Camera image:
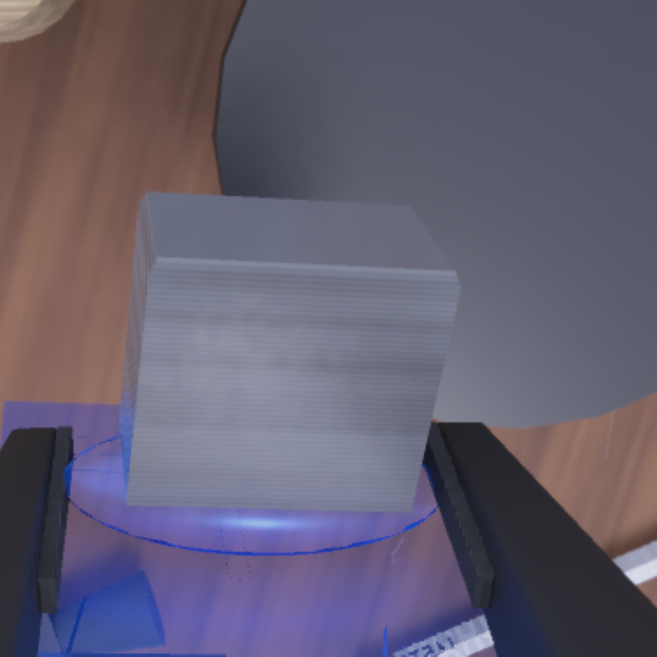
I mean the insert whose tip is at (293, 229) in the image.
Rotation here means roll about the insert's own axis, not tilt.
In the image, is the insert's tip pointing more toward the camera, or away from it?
Toward

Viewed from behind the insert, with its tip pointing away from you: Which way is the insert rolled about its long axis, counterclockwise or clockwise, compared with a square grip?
Clockwise

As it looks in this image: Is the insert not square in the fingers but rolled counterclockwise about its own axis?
Yes
